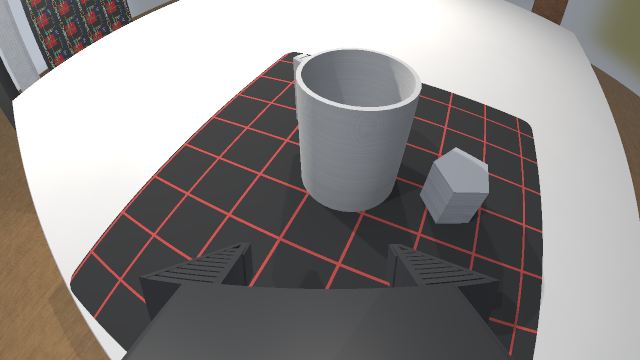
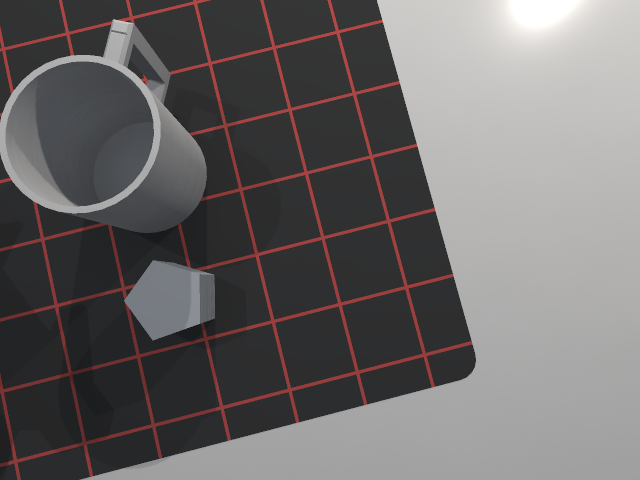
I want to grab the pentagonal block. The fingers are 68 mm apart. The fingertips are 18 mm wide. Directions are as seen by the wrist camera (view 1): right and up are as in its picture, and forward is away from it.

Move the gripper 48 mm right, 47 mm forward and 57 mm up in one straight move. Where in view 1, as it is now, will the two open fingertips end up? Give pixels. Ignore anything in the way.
(341, 153) and (440, 155)

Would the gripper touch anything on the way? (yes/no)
yes

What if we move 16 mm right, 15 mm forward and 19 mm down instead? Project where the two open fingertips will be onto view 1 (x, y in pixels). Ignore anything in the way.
(288, 284) and (407, 282)

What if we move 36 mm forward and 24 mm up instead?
(264, 205) and (375, 206)

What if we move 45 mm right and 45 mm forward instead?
(337, 241) and (436, 239)

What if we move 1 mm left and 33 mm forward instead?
(262, 244) and (373, 245)

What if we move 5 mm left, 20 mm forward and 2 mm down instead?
(251, 253) and (370, 255)

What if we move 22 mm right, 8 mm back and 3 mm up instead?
(293, 259) and (433, 256)

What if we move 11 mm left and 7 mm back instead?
(227, 261) and (368, 265)

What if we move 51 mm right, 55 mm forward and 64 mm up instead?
(345, 144) and (439, 147)
